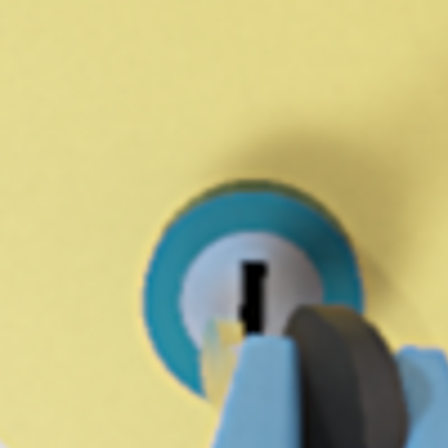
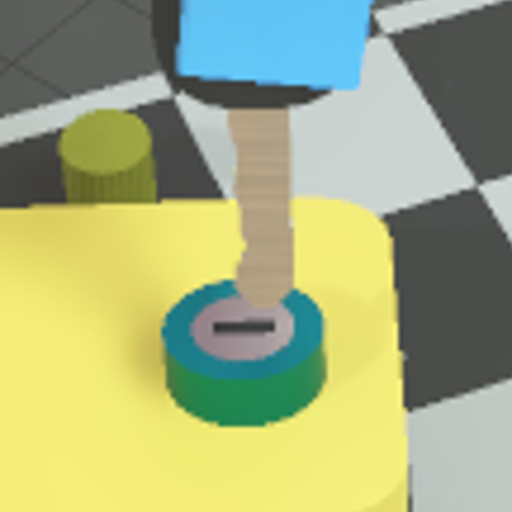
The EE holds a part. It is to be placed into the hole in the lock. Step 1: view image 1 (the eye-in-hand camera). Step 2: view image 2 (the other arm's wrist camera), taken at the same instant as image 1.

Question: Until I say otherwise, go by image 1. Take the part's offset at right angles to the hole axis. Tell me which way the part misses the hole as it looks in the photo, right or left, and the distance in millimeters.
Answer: Left, 4 millimeters
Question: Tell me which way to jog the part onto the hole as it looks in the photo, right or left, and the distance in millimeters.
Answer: Right, 4 millimeters
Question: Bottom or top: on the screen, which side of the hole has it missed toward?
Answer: bottom
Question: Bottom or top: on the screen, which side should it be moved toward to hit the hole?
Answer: top
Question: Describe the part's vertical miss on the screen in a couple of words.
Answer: Too far down
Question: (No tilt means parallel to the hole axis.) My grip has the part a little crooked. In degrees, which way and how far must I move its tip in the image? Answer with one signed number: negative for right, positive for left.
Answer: -15°
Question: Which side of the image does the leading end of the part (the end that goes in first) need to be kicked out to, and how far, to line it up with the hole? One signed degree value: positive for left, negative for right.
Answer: -15°
